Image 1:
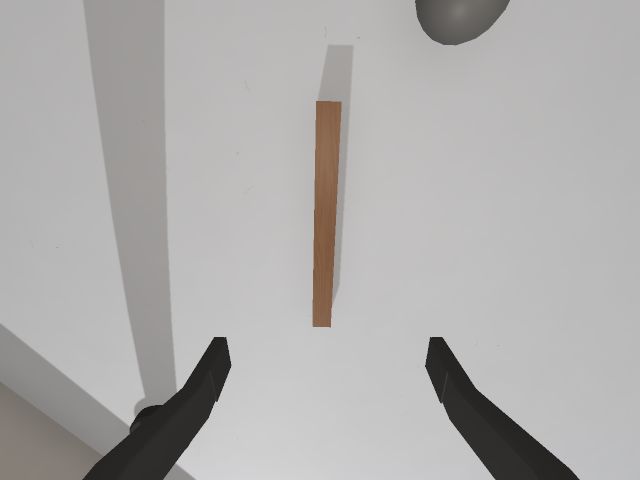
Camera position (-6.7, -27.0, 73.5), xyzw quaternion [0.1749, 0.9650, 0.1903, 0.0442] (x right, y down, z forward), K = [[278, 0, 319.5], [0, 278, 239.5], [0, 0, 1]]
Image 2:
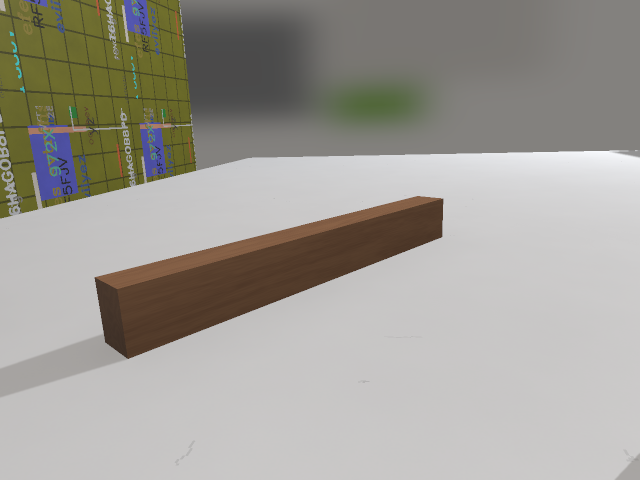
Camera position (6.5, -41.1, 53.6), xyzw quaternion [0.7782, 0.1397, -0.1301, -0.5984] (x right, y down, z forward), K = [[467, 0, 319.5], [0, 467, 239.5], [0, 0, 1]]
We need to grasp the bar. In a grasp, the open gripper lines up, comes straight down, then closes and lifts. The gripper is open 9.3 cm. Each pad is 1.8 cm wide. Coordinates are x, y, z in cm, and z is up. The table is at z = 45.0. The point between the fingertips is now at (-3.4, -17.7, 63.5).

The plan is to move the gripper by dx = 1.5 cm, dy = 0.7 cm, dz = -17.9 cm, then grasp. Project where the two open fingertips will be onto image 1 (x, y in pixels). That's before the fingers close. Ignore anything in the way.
(273, 235) and (359, 234)

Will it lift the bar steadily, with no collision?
Yes

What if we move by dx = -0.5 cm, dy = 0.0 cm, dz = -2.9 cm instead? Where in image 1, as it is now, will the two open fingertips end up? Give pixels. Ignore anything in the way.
(252, 311) and (418, 310)

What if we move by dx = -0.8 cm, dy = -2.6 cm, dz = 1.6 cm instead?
(202, 327) and (448, 327)

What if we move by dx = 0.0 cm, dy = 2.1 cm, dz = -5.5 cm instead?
(269, 312) and (406, 312)

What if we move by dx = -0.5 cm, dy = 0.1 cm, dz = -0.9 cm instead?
(246, 336) and (432, 336)
